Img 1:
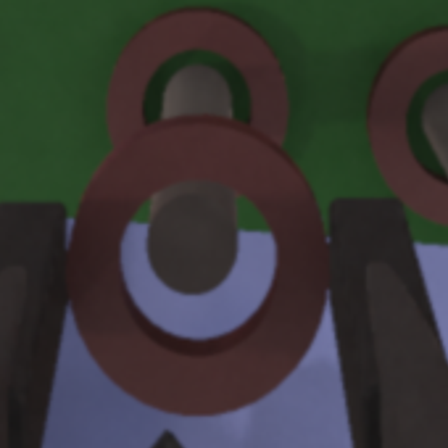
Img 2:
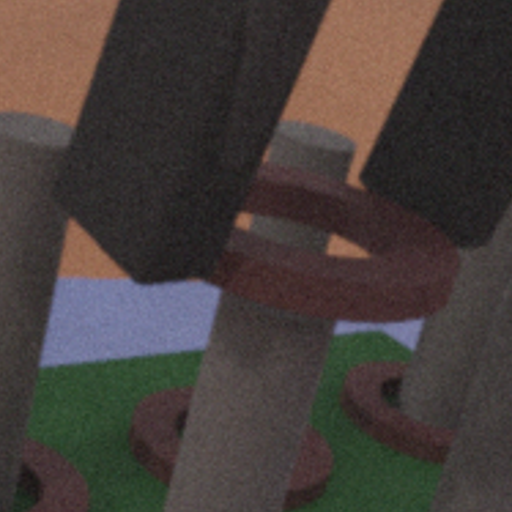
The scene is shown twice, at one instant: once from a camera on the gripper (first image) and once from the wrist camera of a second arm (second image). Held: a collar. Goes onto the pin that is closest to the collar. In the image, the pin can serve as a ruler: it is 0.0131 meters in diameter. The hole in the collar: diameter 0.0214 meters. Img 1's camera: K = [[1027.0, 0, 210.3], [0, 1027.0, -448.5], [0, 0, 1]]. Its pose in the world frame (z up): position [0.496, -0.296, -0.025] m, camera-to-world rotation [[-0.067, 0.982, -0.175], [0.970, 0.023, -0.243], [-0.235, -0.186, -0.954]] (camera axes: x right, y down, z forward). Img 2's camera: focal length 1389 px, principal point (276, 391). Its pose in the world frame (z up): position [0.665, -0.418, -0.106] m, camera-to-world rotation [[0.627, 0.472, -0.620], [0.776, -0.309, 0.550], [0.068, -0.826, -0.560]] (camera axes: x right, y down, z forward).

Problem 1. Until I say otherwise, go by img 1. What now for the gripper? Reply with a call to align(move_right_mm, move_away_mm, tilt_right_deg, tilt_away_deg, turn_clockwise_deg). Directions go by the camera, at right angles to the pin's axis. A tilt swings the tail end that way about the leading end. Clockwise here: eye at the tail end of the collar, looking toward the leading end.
align(-0.9, 1.2, 0, 0, 0)
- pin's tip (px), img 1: (192, 244)
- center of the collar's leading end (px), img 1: (198, 251)
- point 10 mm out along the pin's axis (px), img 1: (191, 281)
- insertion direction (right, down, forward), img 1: [0.00, 0.18, 0.98]
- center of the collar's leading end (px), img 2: (291, 252)
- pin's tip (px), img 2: (281, 296)
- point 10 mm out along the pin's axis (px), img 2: (305, 210)
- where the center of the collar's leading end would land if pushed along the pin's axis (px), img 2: (280, 291)
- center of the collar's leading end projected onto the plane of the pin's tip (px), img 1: (198, 235)
